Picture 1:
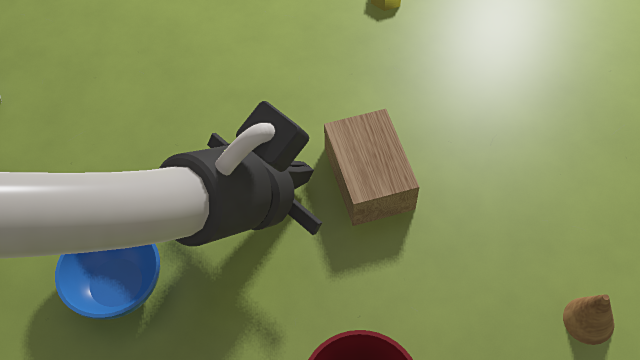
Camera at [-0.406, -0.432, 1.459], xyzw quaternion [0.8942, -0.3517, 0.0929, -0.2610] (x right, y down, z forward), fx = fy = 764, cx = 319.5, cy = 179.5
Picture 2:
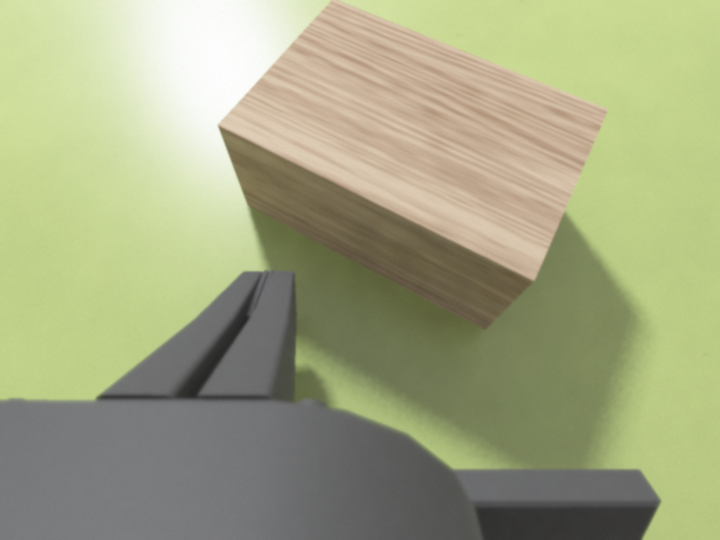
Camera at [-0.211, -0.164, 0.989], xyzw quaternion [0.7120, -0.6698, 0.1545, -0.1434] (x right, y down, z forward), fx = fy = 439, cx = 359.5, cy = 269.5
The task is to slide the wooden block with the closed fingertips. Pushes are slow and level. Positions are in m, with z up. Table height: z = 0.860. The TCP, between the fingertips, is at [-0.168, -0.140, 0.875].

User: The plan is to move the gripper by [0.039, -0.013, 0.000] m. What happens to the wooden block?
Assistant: It slides, and turns clockwise by about 15° (seen from above).

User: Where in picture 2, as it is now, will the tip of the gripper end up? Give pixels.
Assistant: [331, 179]

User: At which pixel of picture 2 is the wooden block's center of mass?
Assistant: [408, 162]
